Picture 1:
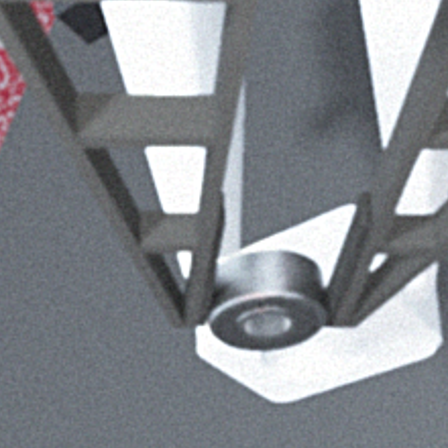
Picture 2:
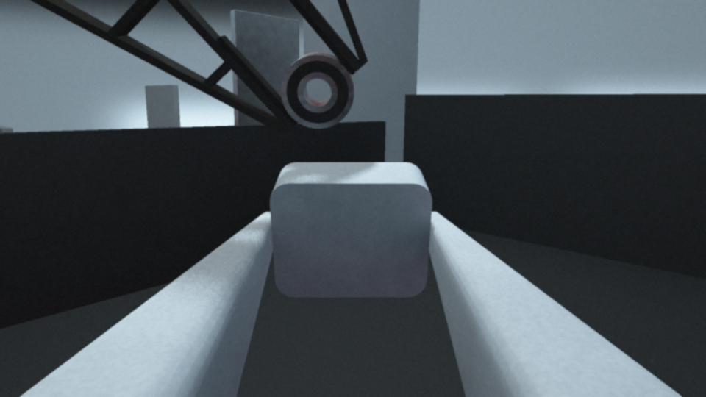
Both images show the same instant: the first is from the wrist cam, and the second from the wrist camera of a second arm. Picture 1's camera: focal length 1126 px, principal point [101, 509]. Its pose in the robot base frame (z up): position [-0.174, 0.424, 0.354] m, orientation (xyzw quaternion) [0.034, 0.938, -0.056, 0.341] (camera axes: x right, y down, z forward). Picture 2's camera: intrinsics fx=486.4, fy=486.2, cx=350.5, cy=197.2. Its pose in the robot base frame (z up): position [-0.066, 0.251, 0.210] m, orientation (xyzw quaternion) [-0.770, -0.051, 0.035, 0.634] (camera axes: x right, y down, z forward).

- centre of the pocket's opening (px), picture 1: [312, 356]
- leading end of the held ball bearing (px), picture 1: [264, 281]
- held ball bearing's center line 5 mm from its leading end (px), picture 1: [266, 310]
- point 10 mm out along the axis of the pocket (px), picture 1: [316, 407]
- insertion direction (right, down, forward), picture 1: [0.00, -0.94, 0.35]
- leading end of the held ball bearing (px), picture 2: [317, 92]
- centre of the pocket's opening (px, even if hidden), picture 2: [356, 215]
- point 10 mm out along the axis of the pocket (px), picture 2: [356, 200]
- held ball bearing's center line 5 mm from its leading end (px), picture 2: [318, 89]
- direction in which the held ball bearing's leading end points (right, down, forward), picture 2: [0.00, 0.37, -0.93]
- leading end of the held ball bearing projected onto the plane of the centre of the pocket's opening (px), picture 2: [316, 95]
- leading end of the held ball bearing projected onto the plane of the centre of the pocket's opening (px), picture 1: [263, 263]

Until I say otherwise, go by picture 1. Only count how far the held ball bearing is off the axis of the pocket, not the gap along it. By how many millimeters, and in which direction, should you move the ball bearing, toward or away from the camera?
31.5 mm away from the camera

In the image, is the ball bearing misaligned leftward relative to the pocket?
Yes

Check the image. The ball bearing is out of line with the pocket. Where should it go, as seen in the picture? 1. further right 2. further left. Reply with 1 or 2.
1
